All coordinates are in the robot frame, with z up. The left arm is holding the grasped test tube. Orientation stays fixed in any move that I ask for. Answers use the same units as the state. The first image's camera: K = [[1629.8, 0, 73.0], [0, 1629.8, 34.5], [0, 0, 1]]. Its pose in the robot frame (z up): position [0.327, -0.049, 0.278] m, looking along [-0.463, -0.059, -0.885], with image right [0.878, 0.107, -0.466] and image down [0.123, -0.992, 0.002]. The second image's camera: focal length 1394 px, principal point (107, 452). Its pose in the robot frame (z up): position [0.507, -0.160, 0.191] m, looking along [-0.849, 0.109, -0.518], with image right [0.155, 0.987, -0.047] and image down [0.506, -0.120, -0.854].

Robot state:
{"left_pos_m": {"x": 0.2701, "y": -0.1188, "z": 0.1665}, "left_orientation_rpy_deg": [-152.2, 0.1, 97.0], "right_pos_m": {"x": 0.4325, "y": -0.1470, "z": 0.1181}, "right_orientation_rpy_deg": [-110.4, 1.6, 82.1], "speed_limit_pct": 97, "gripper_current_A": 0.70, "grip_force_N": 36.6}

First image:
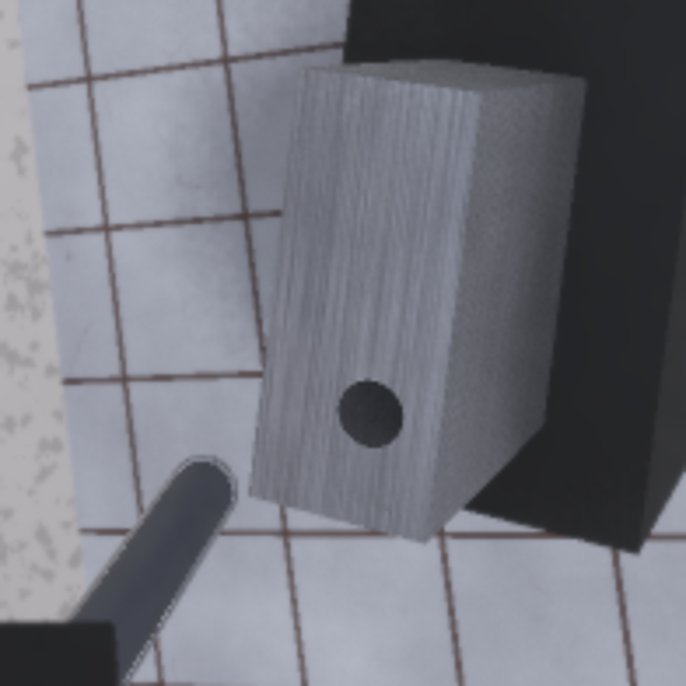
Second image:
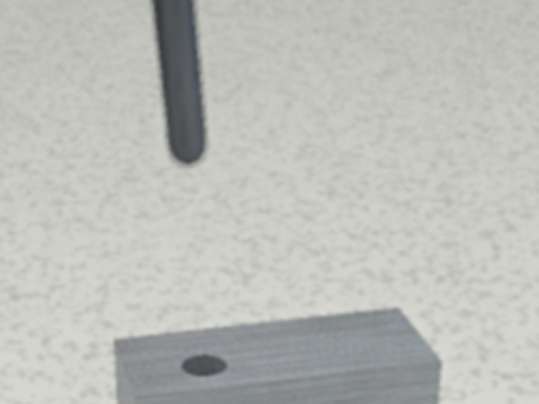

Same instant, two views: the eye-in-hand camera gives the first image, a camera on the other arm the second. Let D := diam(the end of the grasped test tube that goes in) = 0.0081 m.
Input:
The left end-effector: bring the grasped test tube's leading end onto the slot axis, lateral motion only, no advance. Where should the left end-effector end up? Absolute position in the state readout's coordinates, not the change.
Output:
{"x": 0.2769, "y": -0.1179, "z": 0.1665}
